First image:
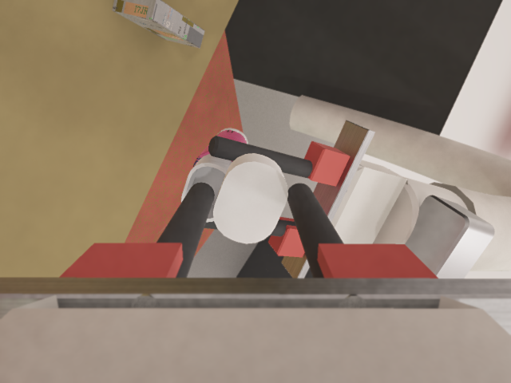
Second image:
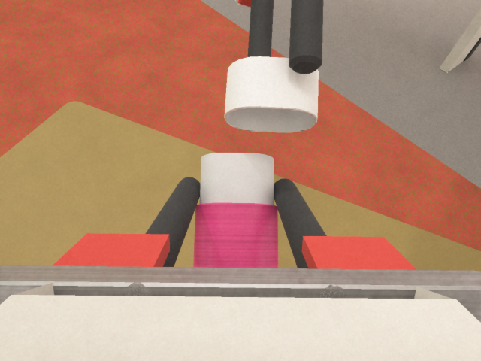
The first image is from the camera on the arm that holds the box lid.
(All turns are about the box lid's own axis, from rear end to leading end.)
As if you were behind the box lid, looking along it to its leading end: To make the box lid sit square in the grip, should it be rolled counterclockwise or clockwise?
counterclockwise
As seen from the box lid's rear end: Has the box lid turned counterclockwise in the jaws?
no
